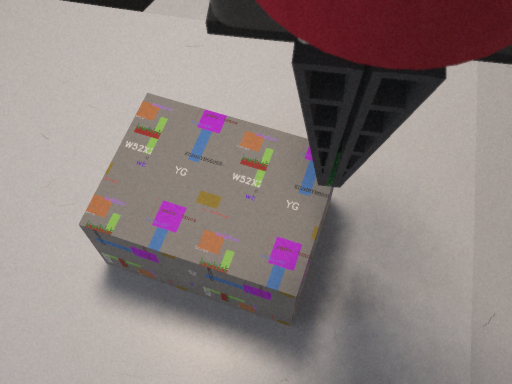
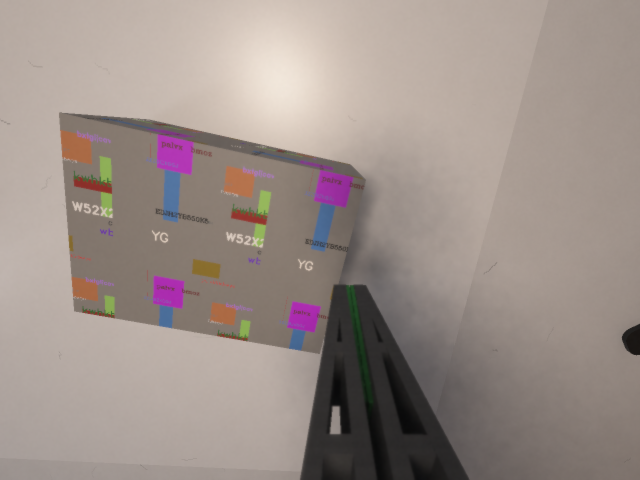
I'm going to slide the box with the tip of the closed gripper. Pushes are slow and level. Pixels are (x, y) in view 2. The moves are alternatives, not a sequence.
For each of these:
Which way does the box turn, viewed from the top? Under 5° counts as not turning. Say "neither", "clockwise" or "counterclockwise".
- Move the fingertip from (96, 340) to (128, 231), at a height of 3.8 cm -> clockwise
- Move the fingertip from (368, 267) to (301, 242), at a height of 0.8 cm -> neither
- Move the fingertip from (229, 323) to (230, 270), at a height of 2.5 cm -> neither
